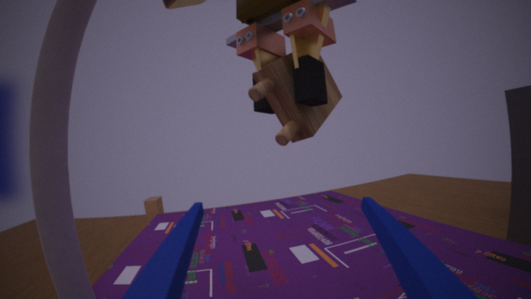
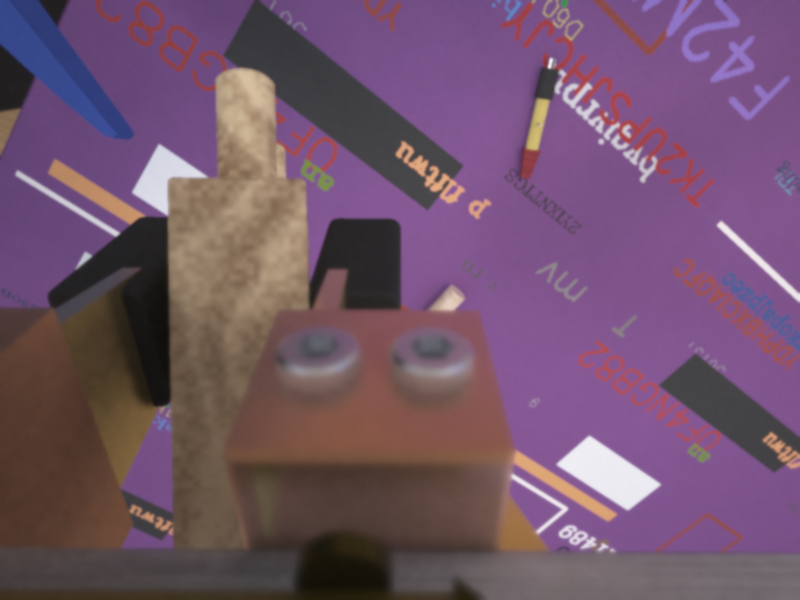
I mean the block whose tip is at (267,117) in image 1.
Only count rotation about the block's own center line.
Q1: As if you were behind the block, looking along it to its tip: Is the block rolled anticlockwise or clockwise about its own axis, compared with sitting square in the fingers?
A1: clockwise
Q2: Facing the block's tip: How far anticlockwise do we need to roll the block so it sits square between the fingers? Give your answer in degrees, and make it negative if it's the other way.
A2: -9
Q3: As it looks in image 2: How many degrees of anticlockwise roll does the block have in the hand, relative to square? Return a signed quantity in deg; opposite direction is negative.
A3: -9
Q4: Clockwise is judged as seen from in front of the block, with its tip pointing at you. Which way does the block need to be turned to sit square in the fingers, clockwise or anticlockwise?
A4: clockwise
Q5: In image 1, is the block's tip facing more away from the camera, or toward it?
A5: toward
